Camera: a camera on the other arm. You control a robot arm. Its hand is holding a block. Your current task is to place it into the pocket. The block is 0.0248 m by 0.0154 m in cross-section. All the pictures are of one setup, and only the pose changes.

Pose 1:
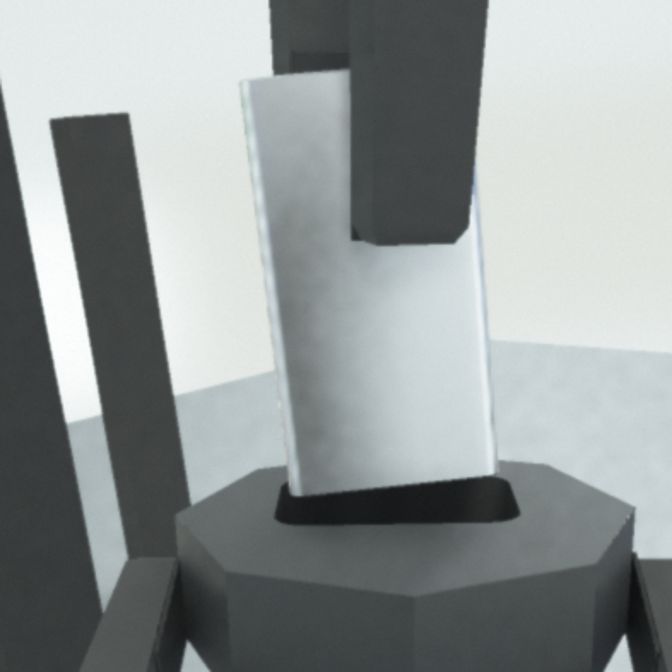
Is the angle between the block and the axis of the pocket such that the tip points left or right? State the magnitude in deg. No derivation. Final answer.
Right, 4.7°
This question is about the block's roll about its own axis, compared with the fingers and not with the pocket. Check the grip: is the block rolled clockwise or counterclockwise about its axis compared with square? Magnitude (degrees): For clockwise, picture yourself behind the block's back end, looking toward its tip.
Clockwise, 17.0°
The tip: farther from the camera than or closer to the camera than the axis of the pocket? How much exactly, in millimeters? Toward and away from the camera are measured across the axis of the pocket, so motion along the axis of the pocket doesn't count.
0.0 mm
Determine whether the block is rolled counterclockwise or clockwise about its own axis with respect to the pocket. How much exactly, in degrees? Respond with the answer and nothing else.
Counterclockwise, 3.4°
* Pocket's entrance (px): [396, 499]
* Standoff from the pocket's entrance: 3.3 mm

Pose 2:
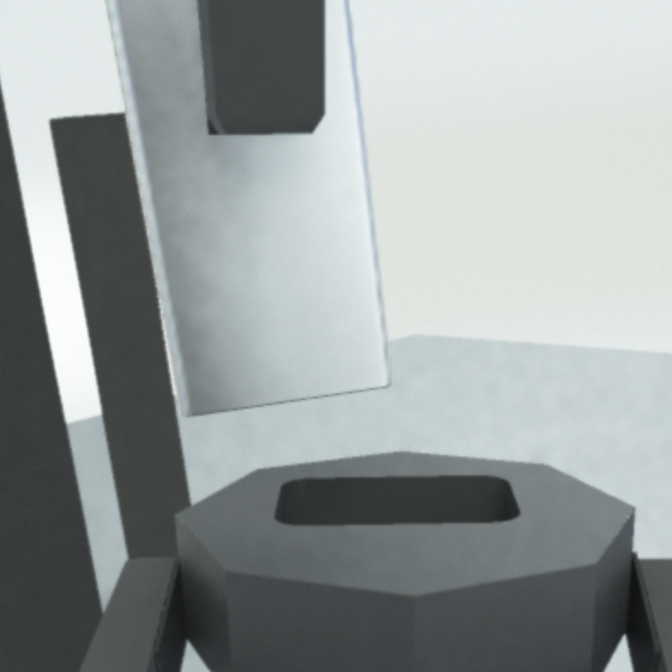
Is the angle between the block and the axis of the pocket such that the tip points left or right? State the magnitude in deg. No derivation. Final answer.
Right, 5.5°
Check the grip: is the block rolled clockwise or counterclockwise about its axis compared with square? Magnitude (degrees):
Clockwise, 5.9°
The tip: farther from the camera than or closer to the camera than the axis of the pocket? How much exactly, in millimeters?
Farther, 1.1 mm
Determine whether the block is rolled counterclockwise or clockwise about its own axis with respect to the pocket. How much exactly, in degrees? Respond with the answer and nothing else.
Counterclockwise, 9.5°
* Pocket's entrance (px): [396, 499]
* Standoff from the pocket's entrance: 13.8 mm

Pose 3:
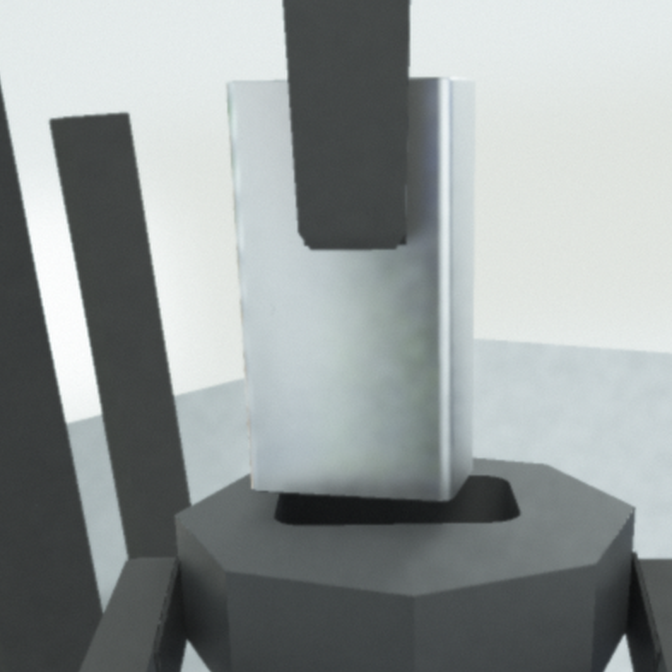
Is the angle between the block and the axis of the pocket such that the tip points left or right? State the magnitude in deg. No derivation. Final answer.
Right, 0.2°
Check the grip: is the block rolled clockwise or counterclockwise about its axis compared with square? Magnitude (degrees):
Clockwise, 12.6°
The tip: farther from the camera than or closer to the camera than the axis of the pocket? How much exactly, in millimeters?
Farther, 0.2 mm
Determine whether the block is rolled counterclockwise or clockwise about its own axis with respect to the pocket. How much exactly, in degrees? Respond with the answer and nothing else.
Clockwise, 14.7°
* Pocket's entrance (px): [396, 499]
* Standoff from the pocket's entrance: 2.5 mm

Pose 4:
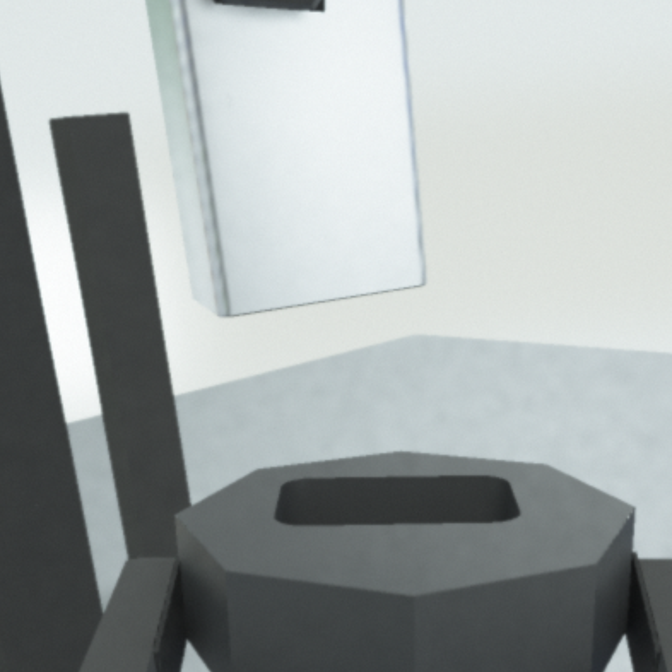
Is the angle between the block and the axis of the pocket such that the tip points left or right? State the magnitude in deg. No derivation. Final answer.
Right, 4.7°
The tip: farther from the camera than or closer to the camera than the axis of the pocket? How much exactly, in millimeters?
Farther, 0.8 mm
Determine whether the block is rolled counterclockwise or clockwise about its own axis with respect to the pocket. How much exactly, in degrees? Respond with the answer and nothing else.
Counterclockwise, 19.5°
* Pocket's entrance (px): [396, 499]
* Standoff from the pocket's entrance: 25.0 mm

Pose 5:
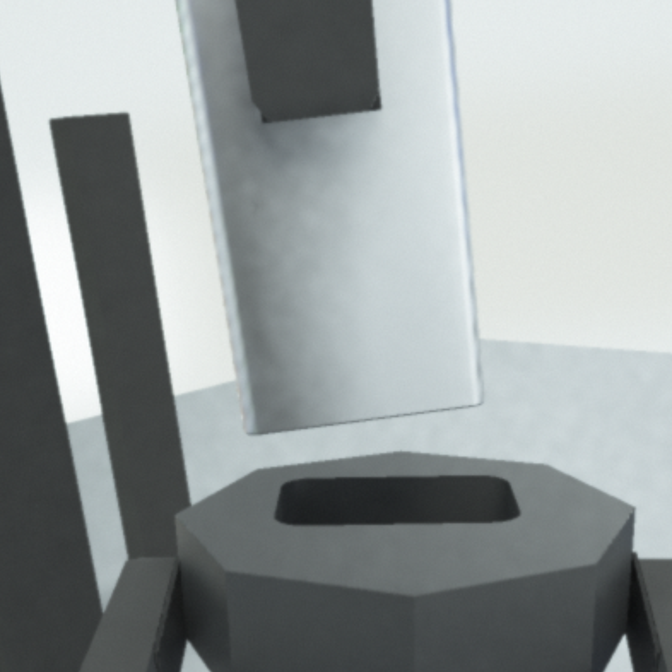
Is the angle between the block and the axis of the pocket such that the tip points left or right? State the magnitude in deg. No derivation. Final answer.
Right, 5.5°
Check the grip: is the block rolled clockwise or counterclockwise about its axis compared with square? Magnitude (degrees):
Counterclockwise, 6.1°
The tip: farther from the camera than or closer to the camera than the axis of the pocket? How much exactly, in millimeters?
Closer, 16.5 mm
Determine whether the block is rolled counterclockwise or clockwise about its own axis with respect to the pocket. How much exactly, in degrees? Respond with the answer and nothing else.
Counterclockwise, 5.2°
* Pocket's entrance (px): [396, 499]
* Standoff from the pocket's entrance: 15.6 mm

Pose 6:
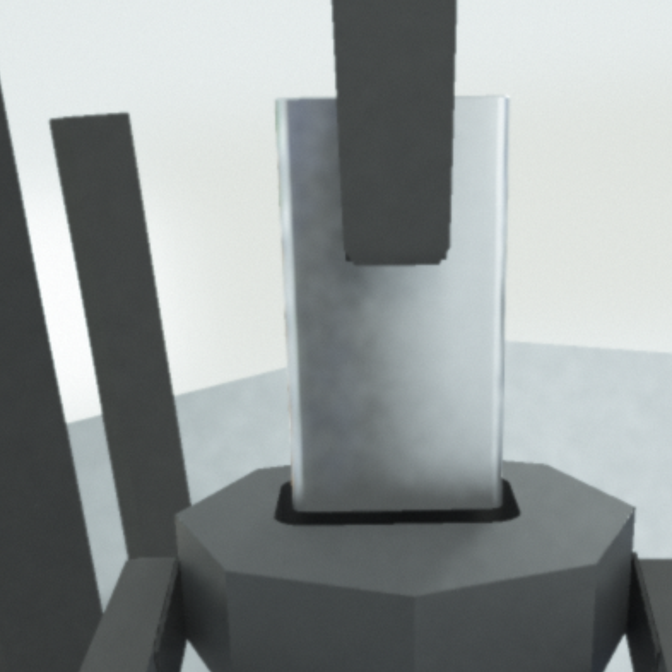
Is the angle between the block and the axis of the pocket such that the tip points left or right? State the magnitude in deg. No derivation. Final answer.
0.0°
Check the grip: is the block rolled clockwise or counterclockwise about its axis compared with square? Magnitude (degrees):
0.0°
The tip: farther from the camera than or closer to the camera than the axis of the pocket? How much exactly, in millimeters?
0.0 mm
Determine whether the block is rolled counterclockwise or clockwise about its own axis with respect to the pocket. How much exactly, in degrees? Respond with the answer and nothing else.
0.0°
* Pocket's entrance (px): [396, 499]
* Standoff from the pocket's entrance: 0.8 mm

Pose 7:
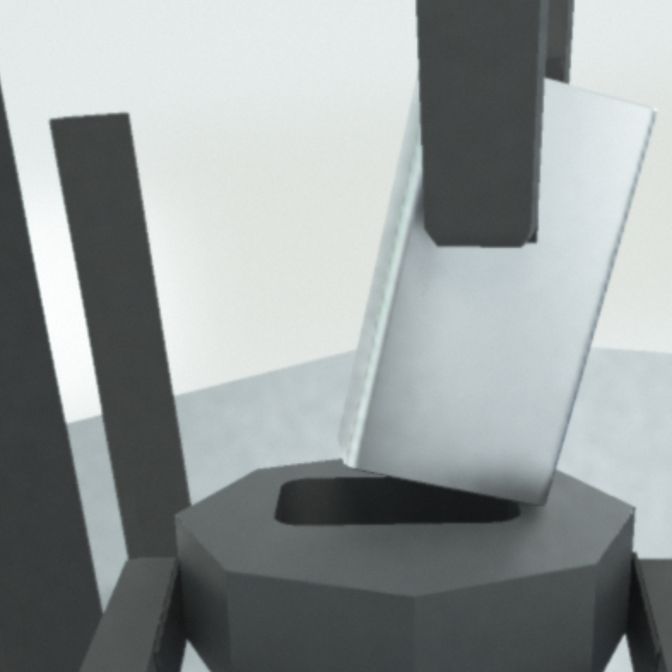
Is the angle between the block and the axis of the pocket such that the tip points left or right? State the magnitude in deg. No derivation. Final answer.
Left, 13.8°
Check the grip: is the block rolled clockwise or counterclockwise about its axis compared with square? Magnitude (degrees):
Counterclockwise, 18.3°
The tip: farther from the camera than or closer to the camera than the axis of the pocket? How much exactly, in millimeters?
0.0 mm
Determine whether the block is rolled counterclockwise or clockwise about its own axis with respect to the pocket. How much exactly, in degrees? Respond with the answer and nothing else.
Counterclockwise, 5.0°
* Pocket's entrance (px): [396, 499]
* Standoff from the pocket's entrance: 3.5 mm

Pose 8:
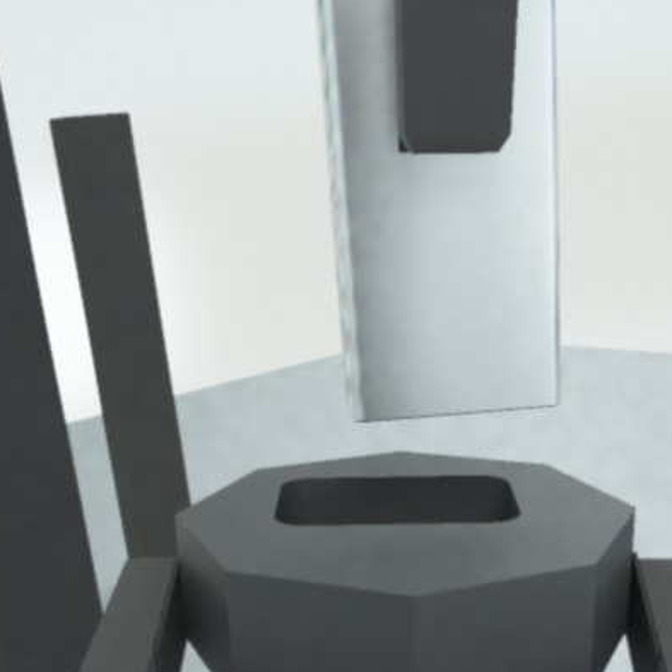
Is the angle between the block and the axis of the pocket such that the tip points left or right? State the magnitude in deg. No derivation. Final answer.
Right, 2.9°
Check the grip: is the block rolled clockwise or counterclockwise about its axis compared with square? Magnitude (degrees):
0.0°
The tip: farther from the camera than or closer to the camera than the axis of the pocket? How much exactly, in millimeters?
Farther, 2.7 mm
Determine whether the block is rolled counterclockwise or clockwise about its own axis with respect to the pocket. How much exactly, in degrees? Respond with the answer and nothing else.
Counterclockwise, 4.6°
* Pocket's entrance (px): [396, 499]
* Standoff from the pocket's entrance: 11.7 mm
